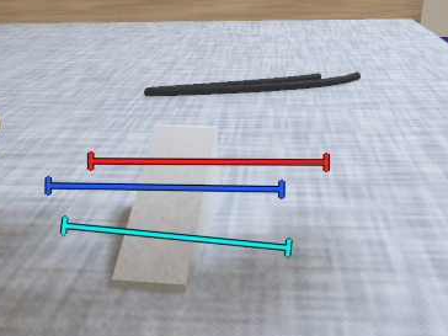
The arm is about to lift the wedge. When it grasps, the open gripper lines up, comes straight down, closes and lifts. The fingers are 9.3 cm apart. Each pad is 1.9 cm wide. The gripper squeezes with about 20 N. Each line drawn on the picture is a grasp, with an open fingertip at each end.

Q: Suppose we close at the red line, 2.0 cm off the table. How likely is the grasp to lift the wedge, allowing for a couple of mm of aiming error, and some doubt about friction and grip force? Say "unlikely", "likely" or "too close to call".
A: likely
